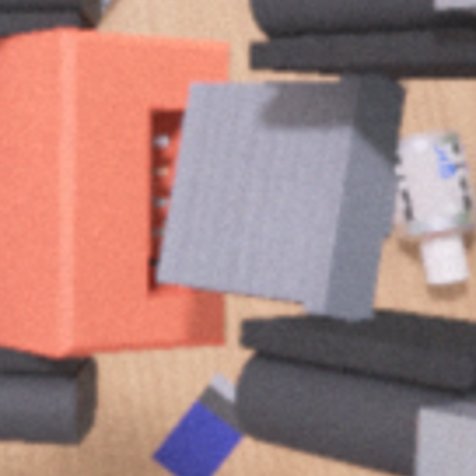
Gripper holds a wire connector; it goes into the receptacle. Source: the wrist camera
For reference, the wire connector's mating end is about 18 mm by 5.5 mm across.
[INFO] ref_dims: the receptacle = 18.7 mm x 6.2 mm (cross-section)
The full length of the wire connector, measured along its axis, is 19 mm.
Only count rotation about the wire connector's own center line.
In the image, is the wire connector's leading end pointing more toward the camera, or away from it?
Away

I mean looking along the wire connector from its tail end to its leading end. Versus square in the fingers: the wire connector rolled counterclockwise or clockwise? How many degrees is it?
11° clockwise

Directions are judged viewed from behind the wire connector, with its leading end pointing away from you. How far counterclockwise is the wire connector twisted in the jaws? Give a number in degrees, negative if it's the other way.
-11
